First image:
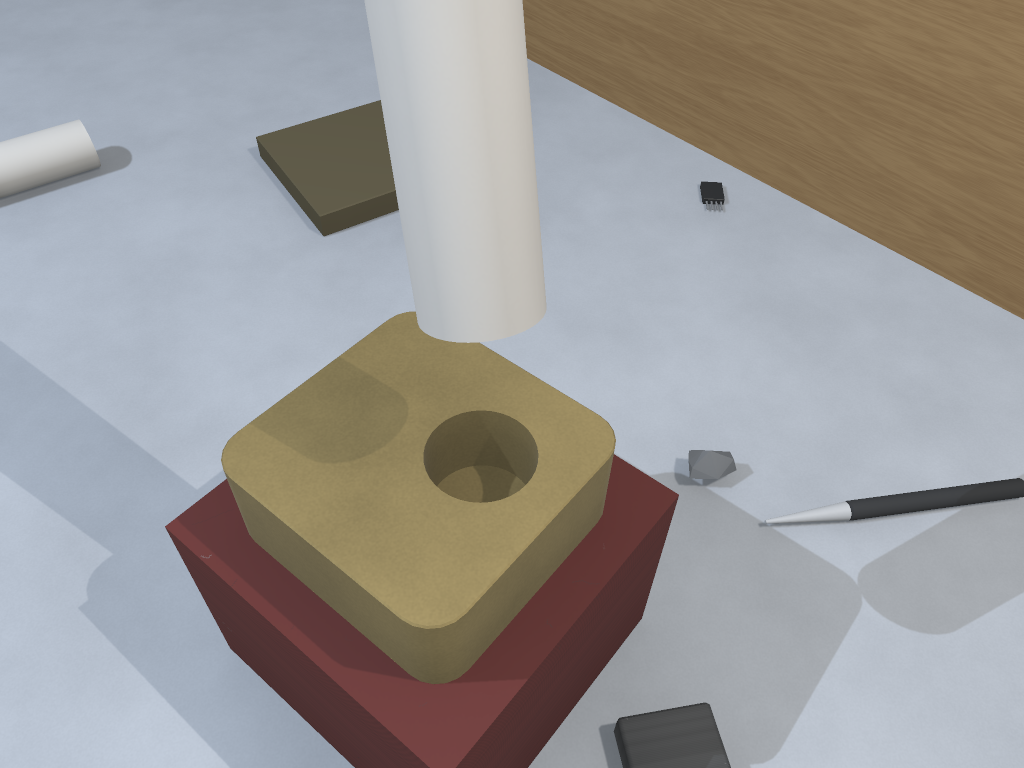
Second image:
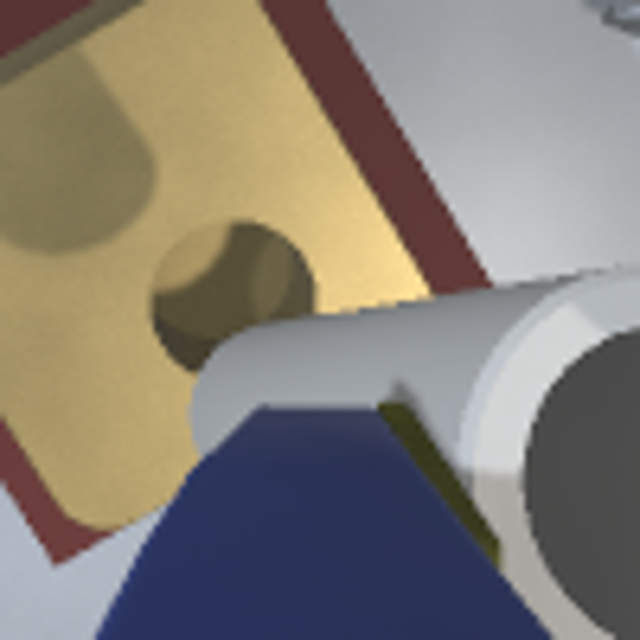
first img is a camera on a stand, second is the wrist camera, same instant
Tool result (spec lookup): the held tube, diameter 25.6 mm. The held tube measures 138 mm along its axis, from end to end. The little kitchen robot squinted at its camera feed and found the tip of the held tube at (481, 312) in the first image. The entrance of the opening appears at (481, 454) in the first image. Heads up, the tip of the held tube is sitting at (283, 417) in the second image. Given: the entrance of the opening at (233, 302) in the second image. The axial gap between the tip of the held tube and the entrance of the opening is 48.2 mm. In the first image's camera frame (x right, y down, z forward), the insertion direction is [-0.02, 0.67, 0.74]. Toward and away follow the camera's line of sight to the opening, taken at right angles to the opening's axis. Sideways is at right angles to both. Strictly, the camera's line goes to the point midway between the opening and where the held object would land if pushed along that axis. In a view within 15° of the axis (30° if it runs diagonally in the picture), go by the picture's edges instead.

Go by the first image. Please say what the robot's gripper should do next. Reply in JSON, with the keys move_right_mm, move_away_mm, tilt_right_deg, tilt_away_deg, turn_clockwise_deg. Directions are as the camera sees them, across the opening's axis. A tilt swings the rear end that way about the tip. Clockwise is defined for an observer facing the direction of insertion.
{"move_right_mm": -0.5, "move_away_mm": 1.4, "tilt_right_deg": 6, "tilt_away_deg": -18, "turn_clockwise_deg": 0}
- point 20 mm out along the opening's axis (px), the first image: (480, 400)
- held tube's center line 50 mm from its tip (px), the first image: (449, 42)
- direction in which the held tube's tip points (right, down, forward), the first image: [0.09, 0.86, 0.50]
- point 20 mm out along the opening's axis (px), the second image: (251, 341)
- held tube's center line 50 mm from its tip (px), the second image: (359, 431)
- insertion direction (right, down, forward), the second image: [0.00, -0.12, 0.99]
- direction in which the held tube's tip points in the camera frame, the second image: [0.00, 0.21, 0.98]
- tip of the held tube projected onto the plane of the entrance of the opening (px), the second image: (233, 310)
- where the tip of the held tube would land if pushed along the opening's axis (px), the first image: (483, 458)

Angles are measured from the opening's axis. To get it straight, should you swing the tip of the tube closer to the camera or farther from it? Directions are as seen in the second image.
closer
